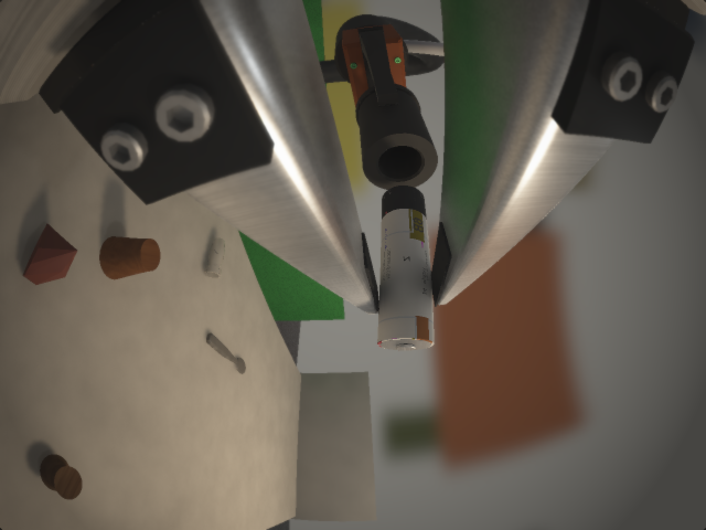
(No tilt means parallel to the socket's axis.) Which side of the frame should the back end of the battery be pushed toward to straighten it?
Right

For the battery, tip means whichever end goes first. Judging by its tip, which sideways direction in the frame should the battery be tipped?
Left

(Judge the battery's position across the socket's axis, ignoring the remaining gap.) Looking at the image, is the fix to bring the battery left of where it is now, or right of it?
The fix is to bring it right.

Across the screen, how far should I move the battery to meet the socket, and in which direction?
2.3 mm to the right

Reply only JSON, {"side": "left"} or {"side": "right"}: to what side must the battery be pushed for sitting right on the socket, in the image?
{"side": "right"}

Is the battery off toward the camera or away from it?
away

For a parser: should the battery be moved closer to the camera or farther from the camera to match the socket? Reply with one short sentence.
It should be moved closer to the camera.

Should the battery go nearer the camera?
Yes
